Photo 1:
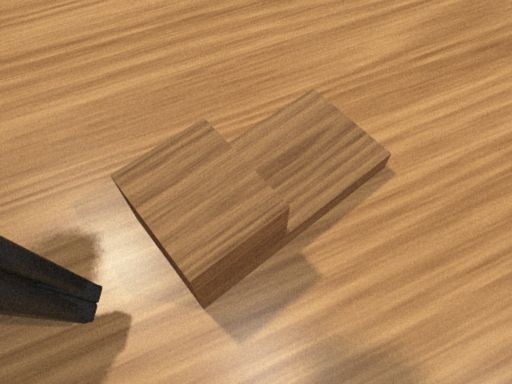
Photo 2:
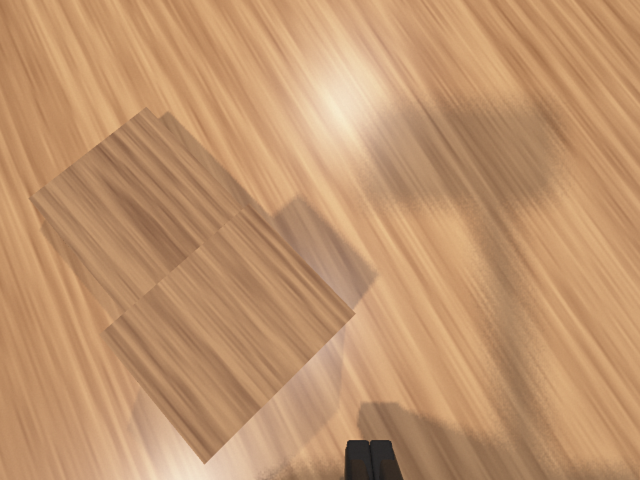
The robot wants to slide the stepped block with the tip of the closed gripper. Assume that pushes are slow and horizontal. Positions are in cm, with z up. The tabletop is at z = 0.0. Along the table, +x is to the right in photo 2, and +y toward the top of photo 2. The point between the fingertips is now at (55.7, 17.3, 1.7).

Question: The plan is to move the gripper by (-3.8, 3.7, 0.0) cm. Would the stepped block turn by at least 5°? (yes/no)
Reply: no

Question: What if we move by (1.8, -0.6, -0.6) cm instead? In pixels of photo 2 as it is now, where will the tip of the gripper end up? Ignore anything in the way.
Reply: (419, 461)

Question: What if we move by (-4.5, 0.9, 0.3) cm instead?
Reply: (228, 420)
